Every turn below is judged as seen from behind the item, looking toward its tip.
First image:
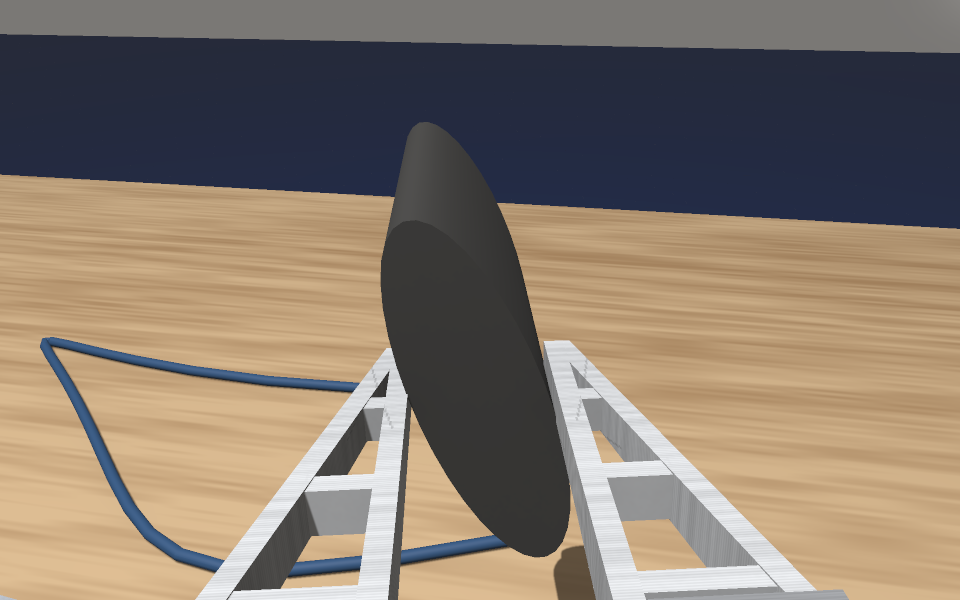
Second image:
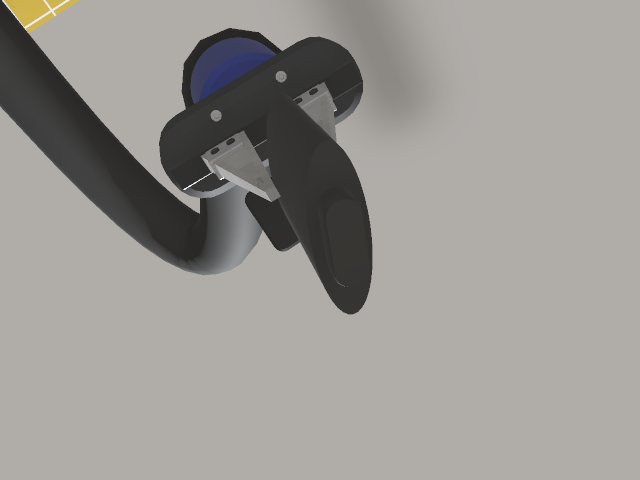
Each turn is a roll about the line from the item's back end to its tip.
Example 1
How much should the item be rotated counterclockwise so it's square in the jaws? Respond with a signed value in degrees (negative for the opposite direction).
-19
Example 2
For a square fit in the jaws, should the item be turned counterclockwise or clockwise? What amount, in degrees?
Clockwise, 19°
